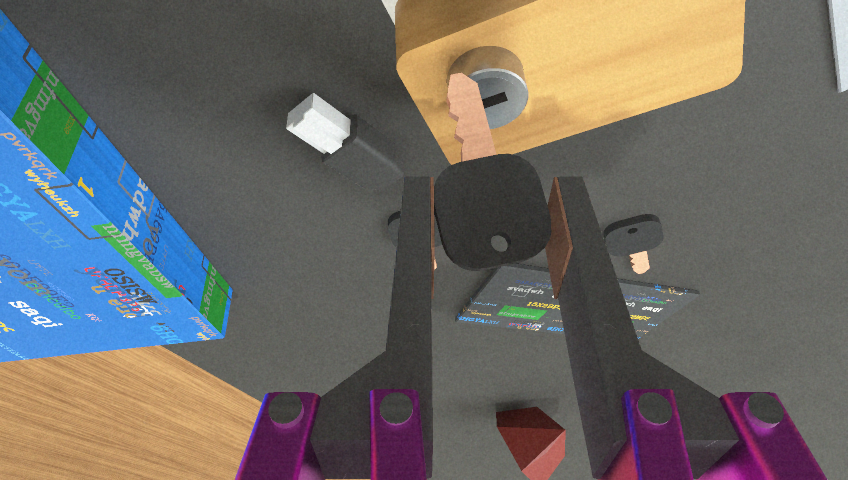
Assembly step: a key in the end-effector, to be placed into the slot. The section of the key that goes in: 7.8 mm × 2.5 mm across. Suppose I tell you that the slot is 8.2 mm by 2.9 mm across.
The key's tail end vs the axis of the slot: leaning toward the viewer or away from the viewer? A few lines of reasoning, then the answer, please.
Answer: If it were straight, the key would be seen about 39° from end-on
It's seen about 65° from end-on
Its tail end leans 65 - 39 = 26° away from the viewer, so its leading end points toward the viewer
Answer: Away

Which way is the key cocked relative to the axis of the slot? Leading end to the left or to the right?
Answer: Left

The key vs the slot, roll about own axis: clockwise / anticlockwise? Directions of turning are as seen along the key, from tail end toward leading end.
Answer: Clockwise

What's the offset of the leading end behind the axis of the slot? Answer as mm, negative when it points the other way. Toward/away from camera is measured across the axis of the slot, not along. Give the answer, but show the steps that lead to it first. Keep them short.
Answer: Leading end at (455, 76), slot at (488, 101)
Gap along the axis ≈ 0.9 mm
Pushed straight in, it lands at (455, 73)
Its miss has a component of 33.6 px toward the viewer
Scale that way ≈ 3.54 px/mm
Offset = 33.6 / 3.54 = 9.5 mm
Answer: -9.5

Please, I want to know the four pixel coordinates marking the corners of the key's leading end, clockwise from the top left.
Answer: (450, 74), (461, 72), (460, 78), (449, 80)

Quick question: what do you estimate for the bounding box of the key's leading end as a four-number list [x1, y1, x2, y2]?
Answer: [449, 72, 461, 80]

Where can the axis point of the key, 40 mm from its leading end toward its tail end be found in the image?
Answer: (502, 256)

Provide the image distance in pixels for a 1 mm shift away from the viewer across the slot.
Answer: 3.3

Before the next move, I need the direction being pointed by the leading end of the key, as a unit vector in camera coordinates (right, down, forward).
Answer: [-0.23, -0.96, 0.18]

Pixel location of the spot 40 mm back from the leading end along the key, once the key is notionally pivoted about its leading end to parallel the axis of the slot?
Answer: (473, 226)

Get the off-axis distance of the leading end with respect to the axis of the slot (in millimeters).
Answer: 11.5 mm
